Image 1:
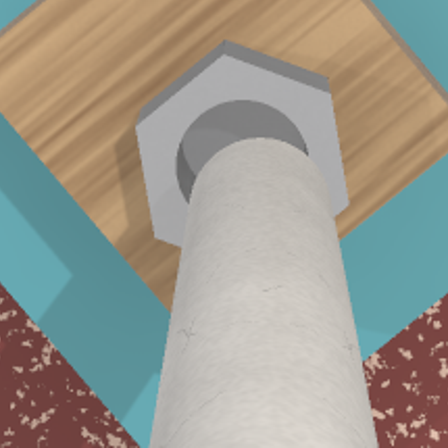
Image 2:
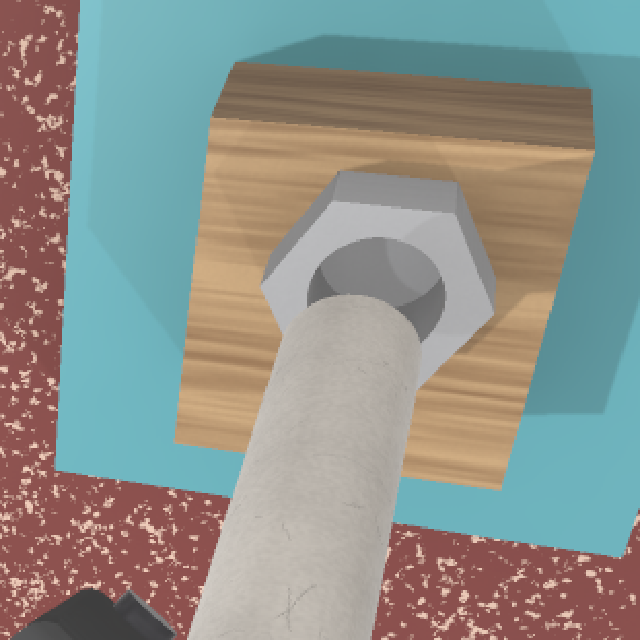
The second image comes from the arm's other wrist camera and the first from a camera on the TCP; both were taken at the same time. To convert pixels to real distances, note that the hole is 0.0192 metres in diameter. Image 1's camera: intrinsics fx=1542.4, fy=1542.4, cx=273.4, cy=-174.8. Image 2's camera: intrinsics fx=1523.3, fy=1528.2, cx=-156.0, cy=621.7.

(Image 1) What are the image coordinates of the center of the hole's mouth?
(242, 165)
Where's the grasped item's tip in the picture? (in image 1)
(260, 208)
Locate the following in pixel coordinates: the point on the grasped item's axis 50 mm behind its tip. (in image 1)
(262, 341)
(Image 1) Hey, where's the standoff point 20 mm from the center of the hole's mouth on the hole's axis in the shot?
(241, 207)
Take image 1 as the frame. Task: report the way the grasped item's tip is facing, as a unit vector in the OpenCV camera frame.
[-0.01, -0.01, 1.00]
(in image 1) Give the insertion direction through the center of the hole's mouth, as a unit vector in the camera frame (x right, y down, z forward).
[-0.01, -0.05, 1.00]
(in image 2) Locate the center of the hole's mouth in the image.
(374, 299)
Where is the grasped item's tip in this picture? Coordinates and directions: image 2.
(349, 356)
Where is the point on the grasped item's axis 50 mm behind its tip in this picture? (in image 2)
(294, 578)
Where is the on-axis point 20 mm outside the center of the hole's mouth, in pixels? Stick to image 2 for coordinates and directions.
(363, 365)
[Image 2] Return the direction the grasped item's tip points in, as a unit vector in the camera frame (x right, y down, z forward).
[0.36, -0.62, 0.70]
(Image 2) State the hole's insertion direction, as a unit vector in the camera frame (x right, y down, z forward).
[0.33, -0.60, 0.73]
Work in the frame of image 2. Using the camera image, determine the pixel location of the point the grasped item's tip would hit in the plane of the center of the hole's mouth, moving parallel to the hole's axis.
(362, 288)
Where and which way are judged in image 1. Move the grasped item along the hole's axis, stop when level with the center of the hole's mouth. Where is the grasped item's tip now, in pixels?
(260, 165)
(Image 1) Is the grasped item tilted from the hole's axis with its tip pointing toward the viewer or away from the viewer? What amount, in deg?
Away, 2 degrees
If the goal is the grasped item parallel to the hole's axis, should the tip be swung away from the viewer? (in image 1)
No
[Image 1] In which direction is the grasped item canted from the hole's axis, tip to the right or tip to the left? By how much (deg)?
0 degrees
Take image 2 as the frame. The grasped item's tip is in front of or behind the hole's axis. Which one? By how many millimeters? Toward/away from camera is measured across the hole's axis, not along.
In front, 2 mm
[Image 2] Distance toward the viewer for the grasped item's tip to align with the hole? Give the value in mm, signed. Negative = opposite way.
-2
